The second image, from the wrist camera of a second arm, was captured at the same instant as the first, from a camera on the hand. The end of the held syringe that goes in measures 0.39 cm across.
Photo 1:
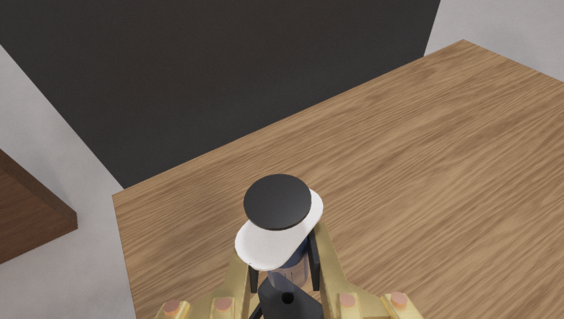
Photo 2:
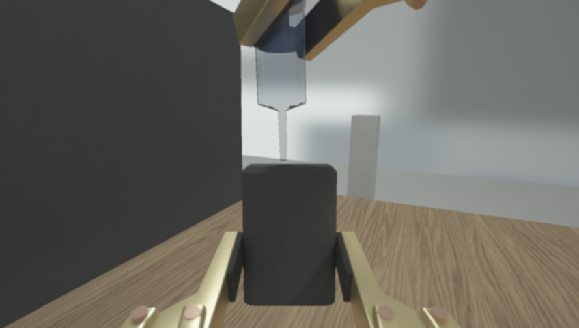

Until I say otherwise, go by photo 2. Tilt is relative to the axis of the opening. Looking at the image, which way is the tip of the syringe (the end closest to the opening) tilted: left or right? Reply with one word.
right
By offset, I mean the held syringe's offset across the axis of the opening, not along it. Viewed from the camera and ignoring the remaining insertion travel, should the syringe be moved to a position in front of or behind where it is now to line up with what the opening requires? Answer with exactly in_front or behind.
in_front
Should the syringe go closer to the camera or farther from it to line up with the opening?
Closer
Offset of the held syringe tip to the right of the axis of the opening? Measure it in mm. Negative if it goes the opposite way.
-0.5
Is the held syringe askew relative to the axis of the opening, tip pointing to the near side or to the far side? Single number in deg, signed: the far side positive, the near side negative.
1.7
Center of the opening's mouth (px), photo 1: [287, 297]
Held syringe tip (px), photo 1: [290, 290]
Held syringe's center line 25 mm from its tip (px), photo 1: [287, 270]
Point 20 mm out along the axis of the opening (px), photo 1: [286, 282]
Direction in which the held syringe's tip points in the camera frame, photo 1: [0.08, 0.72, 0.69]
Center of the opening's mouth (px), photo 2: [284, 165]
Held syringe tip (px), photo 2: [283, 160]
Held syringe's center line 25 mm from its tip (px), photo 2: [281, 101]
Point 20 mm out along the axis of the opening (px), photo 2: [284, 117]
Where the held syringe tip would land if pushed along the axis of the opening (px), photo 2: [283, 164]
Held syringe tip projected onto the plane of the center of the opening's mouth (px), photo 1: [290, 291]
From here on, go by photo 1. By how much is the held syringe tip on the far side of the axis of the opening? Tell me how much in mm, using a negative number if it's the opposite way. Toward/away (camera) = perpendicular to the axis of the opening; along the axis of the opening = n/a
3.1
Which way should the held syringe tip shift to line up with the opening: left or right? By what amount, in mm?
1.9 mm left
